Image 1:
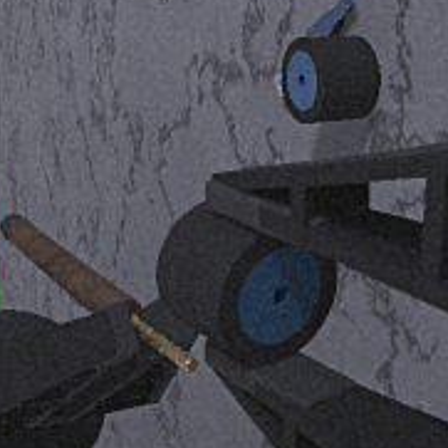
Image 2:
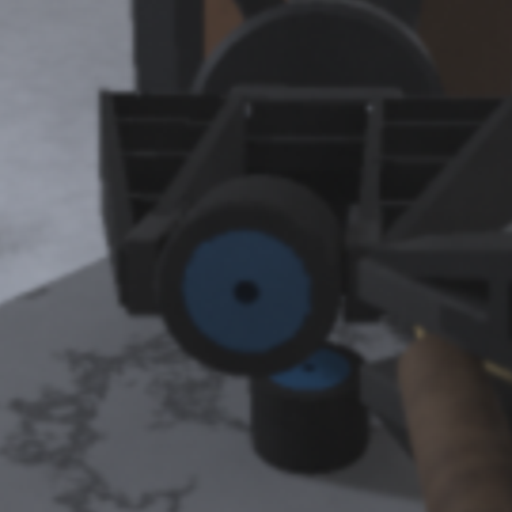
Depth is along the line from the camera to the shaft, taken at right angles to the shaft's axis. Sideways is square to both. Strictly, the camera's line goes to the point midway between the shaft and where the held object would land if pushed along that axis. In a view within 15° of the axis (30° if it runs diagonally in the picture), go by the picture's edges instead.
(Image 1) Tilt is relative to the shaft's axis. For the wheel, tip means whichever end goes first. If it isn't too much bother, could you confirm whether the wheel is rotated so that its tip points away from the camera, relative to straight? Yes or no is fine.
No
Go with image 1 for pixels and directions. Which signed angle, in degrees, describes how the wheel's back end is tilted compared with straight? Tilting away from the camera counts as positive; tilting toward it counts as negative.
+6°
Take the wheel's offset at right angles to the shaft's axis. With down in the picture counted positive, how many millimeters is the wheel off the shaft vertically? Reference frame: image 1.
-21 mm
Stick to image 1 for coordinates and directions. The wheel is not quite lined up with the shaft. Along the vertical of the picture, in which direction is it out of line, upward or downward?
Upward
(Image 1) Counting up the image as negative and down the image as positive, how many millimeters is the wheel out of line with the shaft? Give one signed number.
-21 mm
